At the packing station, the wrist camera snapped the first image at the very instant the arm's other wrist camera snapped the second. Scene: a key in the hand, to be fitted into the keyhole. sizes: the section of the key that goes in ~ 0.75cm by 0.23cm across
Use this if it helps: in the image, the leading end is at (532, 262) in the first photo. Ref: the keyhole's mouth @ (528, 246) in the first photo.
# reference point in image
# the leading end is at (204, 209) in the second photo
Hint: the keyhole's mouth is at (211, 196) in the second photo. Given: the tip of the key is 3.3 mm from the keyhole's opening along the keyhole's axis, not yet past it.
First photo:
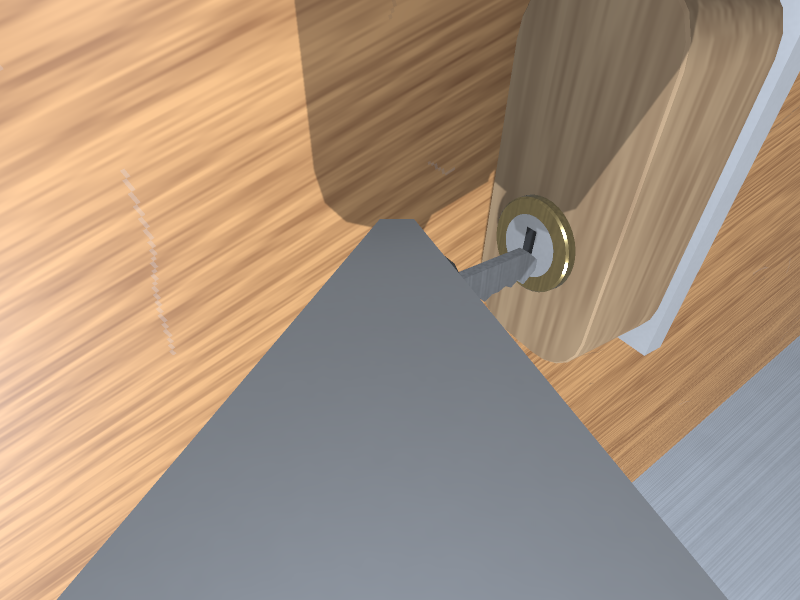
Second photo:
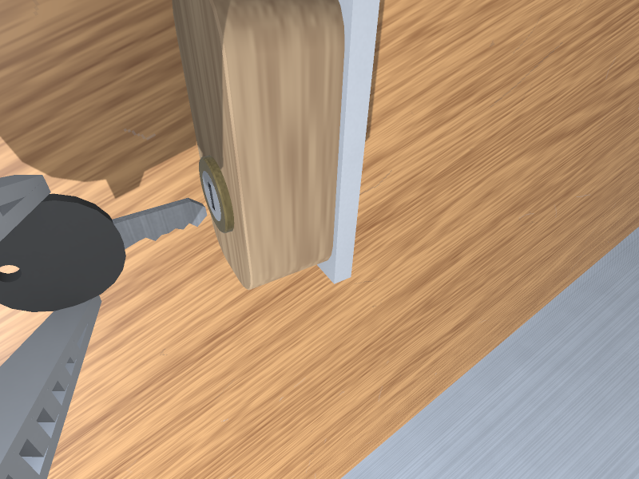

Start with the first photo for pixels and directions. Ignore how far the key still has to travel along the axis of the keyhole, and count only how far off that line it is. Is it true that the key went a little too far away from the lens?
No
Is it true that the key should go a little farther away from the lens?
Yes
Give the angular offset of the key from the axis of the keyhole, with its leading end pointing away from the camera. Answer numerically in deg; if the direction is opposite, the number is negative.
+1.5
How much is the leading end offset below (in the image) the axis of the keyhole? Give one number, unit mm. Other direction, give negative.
+3.4
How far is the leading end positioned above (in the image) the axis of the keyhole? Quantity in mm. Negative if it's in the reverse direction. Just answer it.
-3.4
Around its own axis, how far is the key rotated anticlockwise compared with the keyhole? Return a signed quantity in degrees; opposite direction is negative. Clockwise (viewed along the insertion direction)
+2.2
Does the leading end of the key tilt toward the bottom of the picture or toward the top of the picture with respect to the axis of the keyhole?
Up
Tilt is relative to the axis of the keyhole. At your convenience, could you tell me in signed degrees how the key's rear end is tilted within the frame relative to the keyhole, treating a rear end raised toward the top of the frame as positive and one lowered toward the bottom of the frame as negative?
-2.6°
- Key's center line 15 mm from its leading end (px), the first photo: (475, 286)
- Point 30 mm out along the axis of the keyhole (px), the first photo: (406, 286)
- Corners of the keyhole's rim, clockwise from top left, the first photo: (527, 226), (536, 231), (529, 265), (520, 259)
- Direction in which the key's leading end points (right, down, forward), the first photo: [0.83, -0.34, 0.45]
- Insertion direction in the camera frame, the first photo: [0.86, -0.30, 0.42]
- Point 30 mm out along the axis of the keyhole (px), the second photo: (82, 228)
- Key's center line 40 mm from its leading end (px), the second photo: (12, 268)
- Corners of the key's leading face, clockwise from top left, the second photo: (202, 203), (205, 207), (207, 215), (204, 211)
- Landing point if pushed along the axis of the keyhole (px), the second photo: (217, 205)
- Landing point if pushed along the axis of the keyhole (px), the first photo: (543, 257)
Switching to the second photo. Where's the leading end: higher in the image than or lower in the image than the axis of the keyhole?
Lower
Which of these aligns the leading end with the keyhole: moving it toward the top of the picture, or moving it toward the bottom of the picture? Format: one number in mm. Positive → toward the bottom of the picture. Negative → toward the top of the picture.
-2.7
